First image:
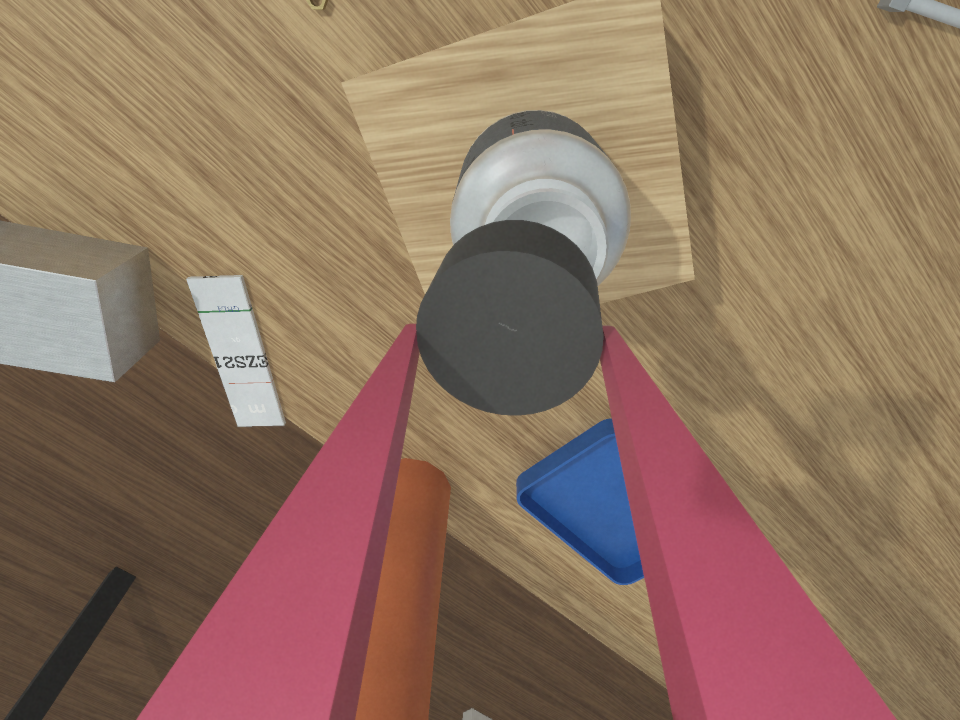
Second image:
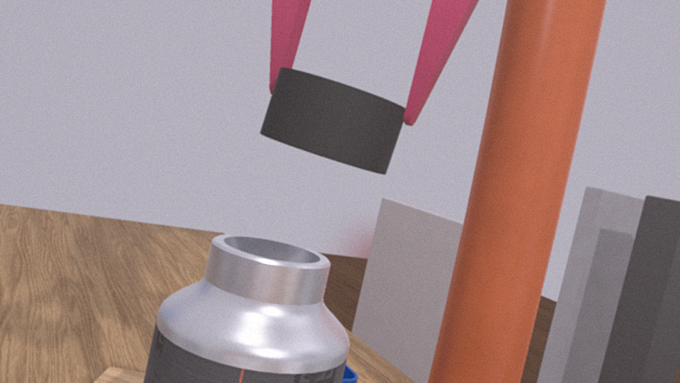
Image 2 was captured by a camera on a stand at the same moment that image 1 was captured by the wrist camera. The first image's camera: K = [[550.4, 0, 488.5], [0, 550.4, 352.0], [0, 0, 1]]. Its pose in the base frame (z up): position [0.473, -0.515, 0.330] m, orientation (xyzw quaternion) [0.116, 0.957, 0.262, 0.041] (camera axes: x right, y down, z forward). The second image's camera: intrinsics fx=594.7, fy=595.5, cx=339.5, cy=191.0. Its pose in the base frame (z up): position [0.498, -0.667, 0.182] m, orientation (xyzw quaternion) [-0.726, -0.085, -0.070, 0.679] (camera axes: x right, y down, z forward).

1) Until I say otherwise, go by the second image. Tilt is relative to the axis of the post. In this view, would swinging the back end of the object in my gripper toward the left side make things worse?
No
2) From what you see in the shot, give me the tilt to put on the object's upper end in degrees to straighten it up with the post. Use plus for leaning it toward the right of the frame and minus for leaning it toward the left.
-5.6°
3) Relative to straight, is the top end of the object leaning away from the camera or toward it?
It leans 1.7 degrees toward the camera.
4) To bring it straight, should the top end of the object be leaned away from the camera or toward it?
Lean it 1.7 degrees away from the camera.
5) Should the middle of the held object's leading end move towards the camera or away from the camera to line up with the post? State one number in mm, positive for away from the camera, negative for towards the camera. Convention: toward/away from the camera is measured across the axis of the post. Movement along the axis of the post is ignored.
3.6
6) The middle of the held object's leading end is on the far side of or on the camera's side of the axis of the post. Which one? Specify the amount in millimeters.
3.6 mm to the camera's side
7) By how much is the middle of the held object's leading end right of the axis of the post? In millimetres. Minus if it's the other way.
11.1
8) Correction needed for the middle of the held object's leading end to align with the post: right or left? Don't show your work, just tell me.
Left
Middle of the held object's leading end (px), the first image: (515, 299)
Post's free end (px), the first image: (545, 252)
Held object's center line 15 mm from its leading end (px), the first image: (511, 322)
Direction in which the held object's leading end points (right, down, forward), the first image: [0.12, -0.51, 0.85]
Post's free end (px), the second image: (272, 249)
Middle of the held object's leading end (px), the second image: (323, 154)
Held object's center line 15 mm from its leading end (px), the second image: (335, 115)
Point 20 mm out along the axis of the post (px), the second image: (283, 198)
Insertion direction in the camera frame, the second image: [-0.22, 0.97, 0.07]
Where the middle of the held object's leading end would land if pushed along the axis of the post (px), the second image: (300, 256)
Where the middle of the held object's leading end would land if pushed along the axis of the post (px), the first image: (512, 252)
